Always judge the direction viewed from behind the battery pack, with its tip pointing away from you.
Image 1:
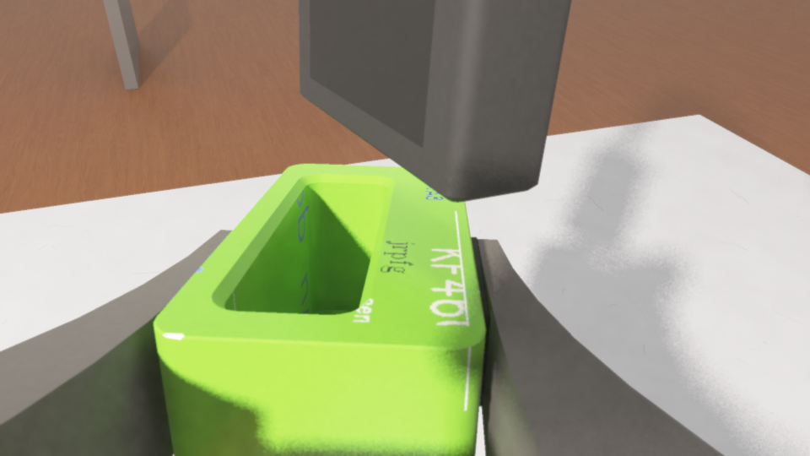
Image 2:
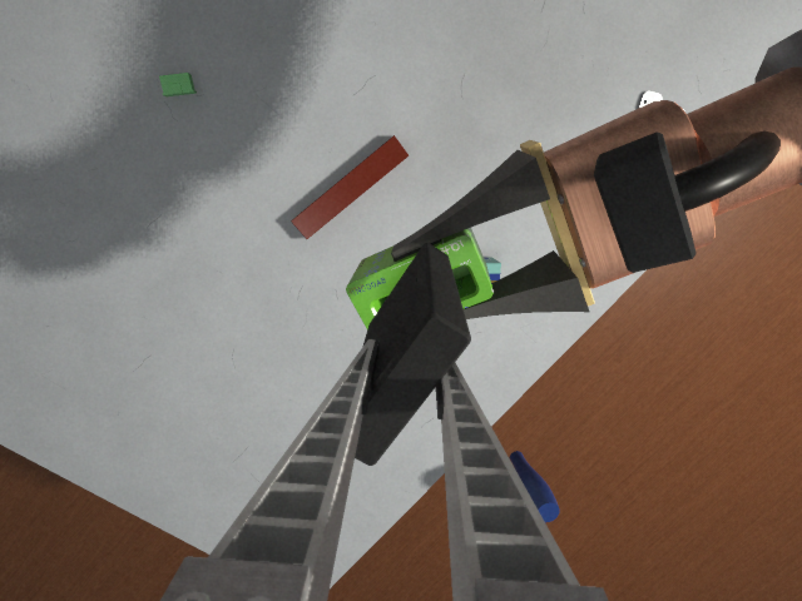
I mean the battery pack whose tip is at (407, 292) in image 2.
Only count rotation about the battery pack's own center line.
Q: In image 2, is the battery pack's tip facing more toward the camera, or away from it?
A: away
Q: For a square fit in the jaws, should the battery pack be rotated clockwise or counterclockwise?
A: counterclockwise
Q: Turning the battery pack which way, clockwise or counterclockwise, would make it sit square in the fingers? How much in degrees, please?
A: counterclockwise, 30°
